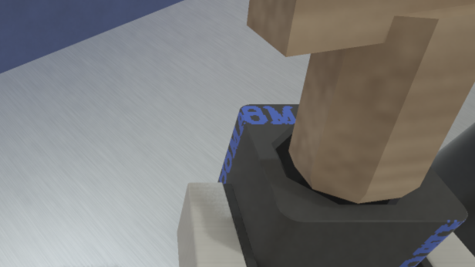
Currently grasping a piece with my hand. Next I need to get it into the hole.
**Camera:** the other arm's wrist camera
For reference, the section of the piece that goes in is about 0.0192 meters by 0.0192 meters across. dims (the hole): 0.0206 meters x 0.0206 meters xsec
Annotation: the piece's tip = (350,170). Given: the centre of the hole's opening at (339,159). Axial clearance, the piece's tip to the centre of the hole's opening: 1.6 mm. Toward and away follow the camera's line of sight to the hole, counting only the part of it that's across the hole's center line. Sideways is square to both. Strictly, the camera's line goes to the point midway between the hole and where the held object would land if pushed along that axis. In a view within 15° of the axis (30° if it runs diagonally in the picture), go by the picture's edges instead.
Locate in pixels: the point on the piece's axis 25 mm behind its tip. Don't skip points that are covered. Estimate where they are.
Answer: (407,15)
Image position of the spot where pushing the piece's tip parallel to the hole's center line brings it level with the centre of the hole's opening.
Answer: (346,177)
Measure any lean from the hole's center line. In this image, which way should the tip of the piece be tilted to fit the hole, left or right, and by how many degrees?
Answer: Left, 10 degrees
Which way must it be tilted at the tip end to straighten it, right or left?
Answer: left
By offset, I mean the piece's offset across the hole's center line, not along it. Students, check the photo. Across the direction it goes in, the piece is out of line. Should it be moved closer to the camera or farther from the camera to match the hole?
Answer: Farther
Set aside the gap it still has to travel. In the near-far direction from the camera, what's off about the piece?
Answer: It's too near the camera.
